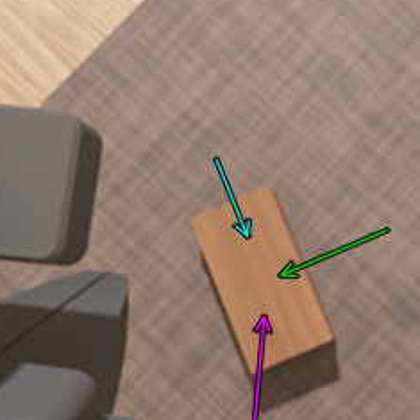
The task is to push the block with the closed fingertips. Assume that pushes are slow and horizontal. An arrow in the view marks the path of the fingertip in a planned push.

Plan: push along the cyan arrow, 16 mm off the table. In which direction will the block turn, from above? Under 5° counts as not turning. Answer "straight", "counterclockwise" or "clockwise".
straight
